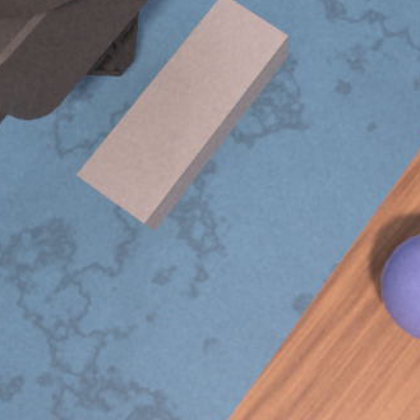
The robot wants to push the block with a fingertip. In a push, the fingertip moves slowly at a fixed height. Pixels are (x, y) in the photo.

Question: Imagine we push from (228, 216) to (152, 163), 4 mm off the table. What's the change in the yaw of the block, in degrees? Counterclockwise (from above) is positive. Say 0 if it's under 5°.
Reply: -26
